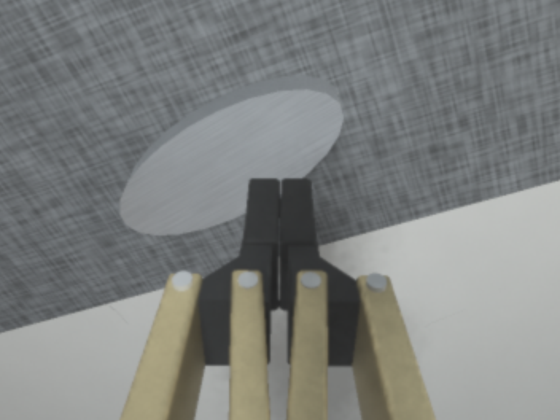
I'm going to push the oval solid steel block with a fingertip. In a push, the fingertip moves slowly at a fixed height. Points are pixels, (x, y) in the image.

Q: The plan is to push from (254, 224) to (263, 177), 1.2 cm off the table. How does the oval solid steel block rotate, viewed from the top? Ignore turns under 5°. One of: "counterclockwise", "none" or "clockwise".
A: counterclockwise

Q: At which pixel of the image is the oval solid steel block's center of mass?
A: (226, 160)

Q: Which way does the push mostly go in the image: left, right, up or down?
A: up
